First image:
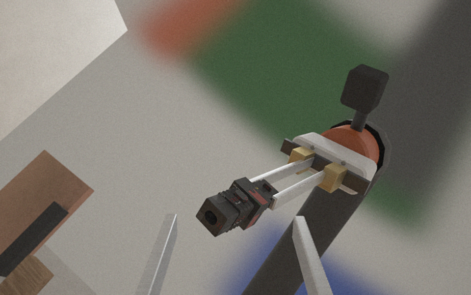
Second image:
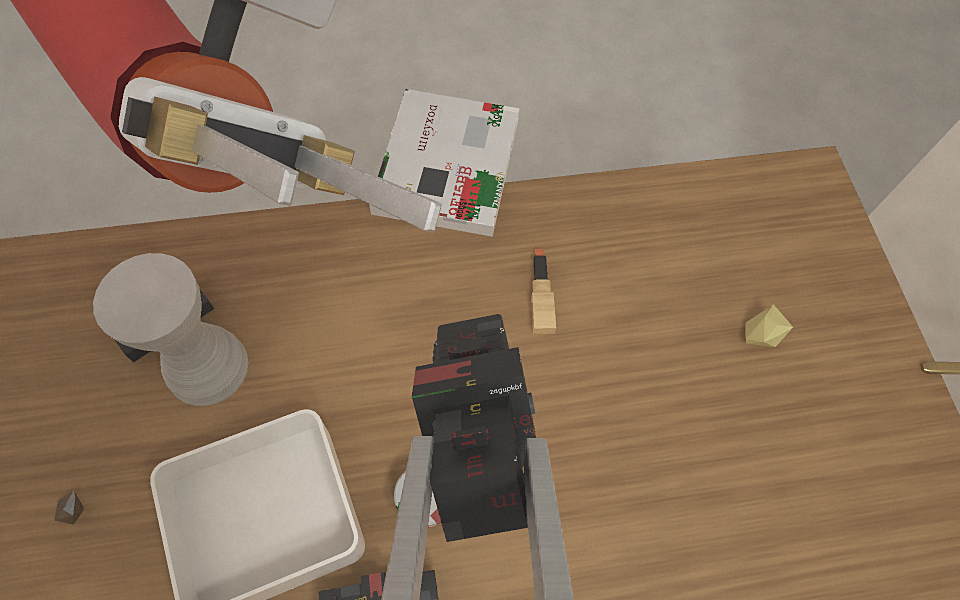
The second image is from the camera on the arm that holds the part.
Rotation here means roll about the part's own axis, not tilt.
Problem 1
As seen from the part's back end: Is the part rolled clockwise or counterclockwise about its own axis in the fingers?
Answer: Counterclockwise
